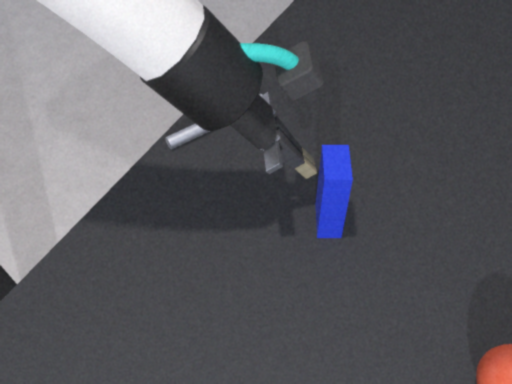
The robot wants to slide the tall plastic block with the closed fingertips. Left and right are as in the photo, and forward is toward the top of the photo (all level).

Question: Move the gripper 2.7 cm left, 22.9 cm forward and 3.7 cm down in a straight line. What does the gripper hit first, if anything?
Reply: Nothing
